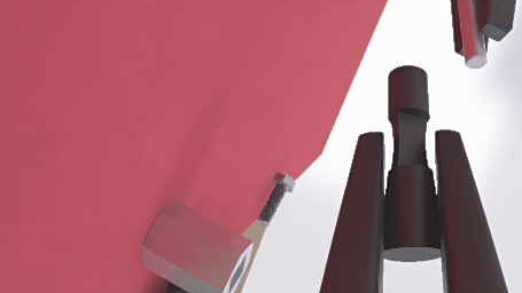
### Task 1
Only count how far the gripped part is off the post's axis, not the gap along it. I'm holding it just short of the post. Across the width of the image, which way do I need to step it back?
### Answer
To the right.

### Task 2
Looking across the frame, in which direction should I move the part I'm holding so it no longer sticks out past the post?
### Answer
To the right.

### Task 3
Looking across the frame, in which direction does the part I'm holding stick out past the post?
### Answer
To the left.
